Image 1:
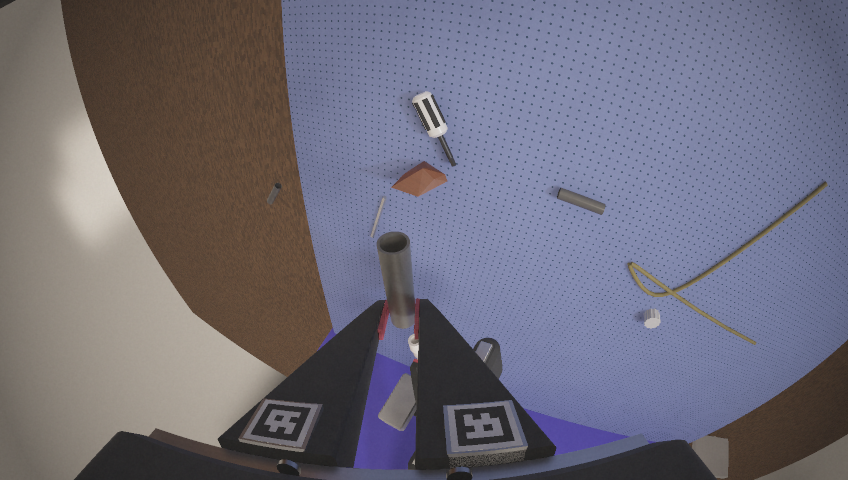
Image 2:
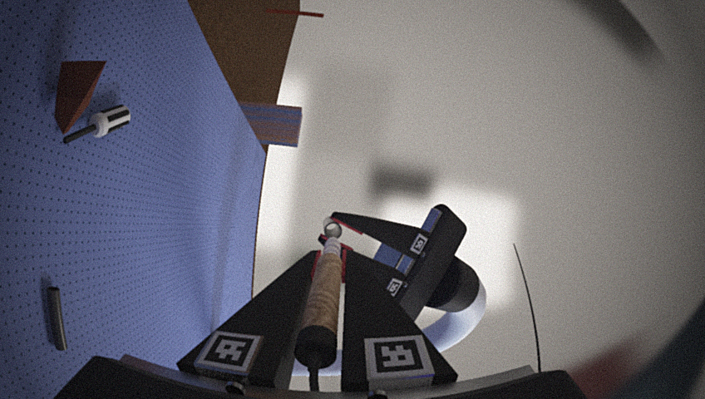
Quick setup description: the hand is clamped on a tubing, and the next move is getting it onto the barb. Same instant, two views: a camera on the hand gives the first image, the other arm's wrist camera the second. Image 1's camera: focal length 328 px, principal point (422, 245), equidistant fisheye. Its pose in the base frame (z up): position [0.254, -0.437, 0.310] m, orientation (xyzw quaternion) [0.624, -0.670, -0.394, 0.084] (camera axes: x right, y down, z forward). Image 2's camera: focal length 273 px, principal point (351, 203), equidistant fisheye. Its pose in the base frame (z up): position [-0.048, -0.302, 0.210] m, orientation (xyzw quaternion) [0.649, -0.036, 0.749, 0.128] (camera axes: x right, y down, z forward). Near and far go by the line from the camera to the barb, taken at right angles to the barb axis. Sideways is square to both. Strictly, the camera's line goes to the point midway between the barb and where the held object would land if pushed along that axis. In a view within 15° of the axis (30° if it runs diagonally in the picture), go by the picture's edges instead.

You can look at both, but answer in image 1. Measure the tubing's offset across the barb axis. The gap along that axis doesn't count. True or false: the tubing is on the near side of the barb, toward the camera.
False
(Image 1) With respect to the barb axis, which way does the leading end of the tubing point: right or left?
Left
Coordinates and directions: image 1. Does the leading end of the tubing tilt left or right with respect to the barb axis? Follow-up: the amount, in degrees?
11.6° left
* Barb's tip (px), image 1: (415, 339)
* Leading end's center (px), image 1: (403, 318)
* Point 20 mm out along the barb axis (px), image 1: (404, 321)
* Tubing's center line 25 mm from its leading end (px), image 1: (399, 287)
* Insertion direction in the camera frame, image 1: [0.25, 0.69, 0.68]
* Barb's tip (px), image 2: (333, 242)
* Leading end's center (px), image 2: (333, 231)
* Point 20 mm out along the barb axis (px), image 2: (334, 232)
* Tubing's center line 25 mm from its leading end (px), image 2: (331, 226)
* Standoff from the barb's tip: 20 mm
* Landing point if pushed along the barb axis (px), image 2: (331, 241)
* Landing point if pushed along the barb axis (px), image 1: (414, 337)
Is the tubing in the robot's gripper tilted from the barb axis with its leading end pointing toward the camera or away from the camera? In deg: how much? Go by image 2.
12.0° toward
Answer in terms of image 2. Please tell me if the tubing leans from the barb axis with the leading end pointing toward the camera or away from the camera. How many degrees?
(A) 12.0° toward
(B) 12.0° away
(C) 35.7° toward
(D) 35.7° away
A
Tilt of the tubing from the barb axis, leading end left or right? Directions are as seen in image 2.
Right
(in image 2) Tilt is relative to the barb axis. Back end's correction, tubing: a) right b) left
a
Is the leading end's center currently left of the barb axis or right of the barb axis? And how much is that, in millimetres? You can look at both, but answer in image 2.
1 mm left
